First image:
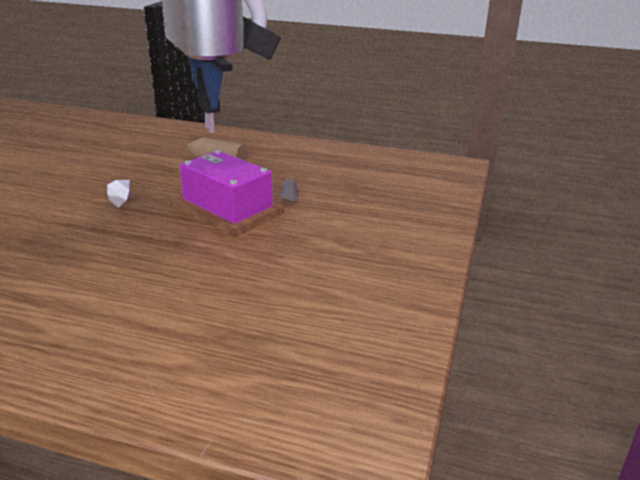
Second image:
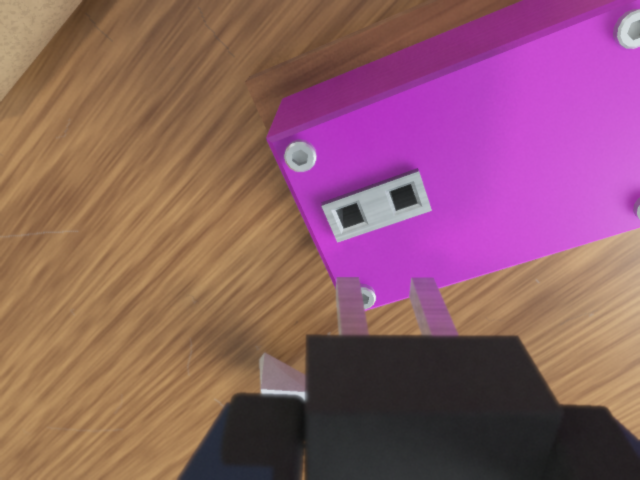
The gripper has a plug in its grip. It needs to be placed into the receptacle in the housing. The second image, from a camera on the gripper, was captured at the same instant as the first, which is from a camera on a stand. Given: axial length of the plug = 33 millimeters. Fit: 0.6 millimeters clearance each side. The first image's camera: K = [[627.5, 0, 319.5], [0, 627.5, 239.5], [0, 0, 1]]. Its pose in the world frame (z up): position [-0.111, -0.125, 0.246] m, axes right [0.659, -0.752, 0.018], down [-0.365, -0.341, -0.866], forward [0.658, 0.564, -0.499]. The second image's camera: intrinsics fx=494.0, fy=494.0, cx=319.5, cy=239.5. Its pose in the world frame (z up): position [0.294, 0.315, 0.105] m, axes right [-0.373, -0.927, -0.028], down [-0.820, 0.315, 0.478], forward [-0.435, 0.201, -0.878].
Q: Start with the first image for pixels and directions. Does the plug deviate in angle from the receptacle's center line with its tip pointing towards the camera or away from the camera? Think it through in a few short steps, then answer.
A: If it were straight, the plug would be seen about 70° from end-on
It's seen about 68° from end-on
Its rear end leans 70 - 68 = 2° towards the camera, so its tip points away from the camera
Answer: Away
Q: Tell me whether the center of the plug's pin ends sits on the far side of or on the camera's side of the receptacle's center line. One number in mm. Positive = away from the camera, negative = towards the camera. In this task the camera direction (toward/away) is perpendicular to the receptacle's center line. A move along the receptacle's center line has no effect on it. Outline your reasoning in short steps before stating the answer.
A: The first image: tip at (209, 129), receptacle at (212, 158)
The second image: tip at (384, 286), receptacle at (376, 208)
Let g be the gap along the axis, d the offset away from the first image's camera, and s the offset to the right in the first image
s ≈ -0.7 mm
In the first image it looks 27.1 mm out along the axis: 0.92 g + 0.38 d = 27.1
In the second image it looks -0.9 mm across the axis (right is positive): -0.88 d + 0.48 s = -0.9
Solving: g = 29.2 mm, d = 0.6 mm
Answer: 0.6
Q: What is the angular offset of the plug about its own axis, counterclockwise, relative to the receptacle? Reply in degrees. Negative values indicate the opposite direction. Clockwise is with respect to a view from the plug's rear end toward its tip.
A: -23
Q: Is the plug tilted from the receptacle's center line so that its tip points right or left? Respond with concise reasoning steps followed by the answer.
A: Tip at (209, 129)
20 mm back along its center line: (209, 109)
If it were straight, that would be at (208, 109)
The difference has a component of 1.1 px right
At about 1.09 px/mm, that's 1.1 / 1.09 = 1.0 mm
Its rear end leans asin(1.0 / 20) = 3° that way, so its tip points left
Answer: Left
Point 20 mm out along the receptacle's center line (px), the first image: (211, 138)
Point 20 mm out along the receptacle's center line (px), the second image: (384, 255)
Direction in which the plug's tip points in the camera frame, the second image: [-0.02, -0.44, 0.90]
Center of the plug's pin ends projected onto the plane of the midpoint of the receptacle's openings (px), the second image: (372, 210)
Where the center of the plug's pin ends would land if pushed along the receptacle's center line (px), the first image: (211, 158)
